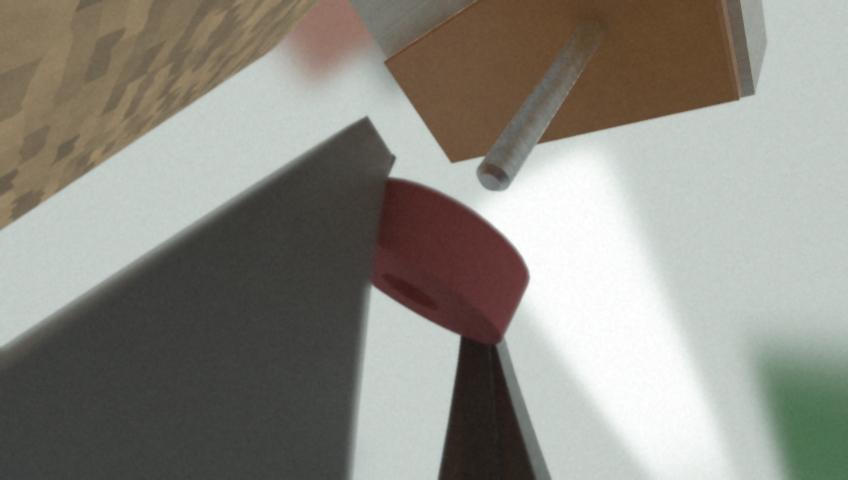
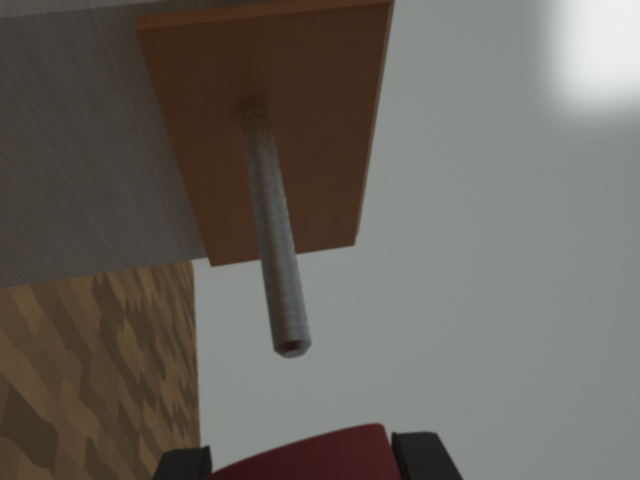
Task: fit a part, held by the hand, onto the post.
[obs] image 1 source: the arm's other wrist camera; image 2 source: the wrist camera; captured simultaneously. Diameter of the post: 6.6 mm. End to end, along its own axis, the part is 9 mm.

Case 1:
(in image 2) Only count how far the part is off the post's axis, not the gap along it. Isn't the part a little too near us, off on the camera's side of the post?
Yes

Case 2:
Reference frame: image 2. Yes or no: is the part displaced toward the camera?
Yes

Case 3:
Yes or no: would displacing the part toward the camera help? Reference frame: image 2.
No

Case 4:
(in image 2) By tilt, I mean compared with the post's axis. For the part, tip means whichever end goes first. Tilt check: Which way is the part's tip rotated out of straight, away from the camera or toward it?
The tip is rotated 4° toward the camera.

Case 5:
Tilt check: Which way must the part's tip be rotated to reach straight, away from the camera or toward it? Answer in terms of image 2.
The tip must be rotated 4° away from the camera.

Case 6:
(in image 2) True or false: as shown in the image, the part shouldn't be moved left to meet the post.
True

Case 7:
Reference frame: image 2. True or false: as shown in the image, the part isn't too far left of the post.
False

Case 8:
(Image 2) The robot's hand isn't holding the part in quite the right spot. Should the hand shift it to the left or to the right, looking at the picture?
It should shift it to the right.

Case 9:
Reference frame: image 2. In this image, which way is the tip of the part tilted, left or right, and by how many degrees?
Left, 6 degrees

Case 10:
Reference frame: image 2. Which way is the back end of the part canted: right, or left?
It's canted right.
